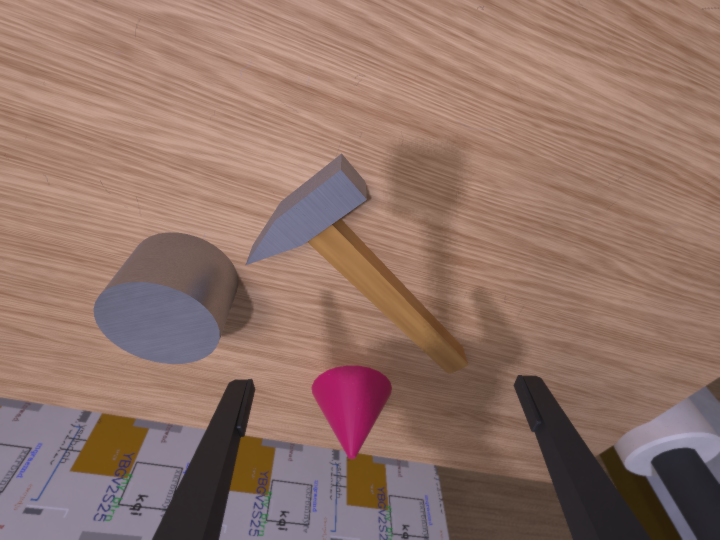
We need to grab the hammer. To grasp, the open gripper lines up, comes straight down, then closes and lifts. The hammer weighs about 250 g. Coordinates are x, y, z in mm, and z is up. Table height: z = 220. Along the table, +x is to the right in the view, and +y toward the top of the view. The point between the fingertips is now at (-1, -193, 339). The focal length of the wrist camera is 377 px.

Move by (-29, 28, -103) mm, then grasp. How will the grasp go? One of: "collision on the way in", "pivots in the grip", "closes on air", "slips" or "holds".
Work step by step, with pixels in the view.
Open fingertips: (227, 175) and (403, 174)
Their height above the table: 16 mm
Way in: clear.
The fingers overlap it by 5 mm from their tips.
They meet a corner or a slope.
That's too steep for friction to hold.
Answer: slips
